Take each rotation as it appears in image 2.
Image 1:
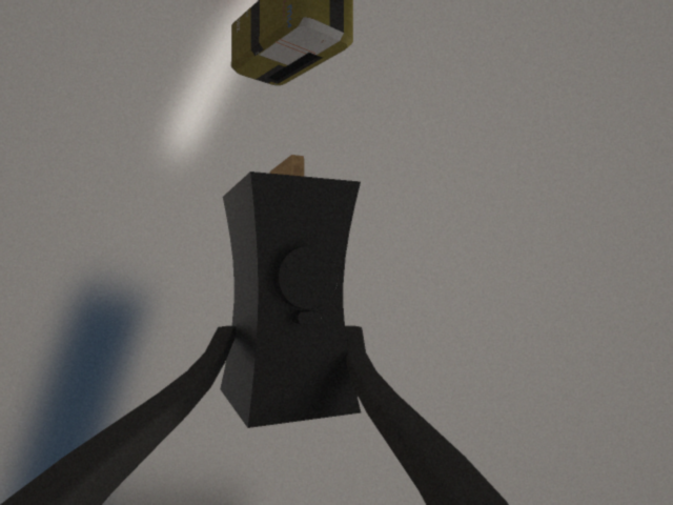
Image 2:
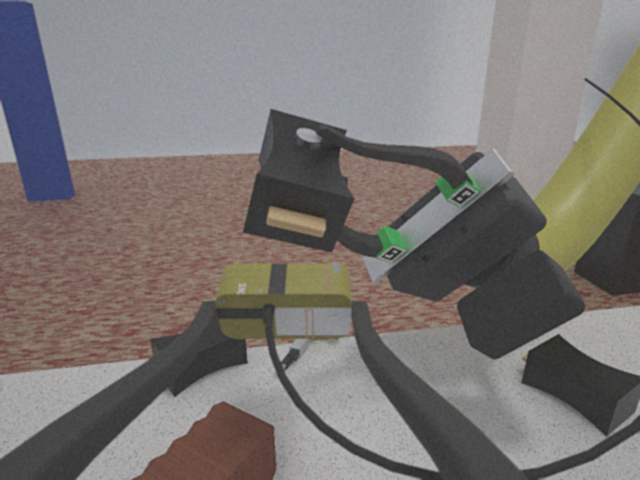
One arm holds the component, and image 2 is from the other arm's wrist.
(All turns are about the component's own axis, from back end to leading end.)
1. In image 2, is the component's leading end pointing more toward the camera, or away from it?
toward
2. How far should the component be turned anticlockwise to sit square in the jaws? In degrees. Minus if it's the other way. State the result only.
-22
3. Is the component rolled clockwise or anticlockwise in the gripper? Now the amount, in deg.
anticlockwise, 22°
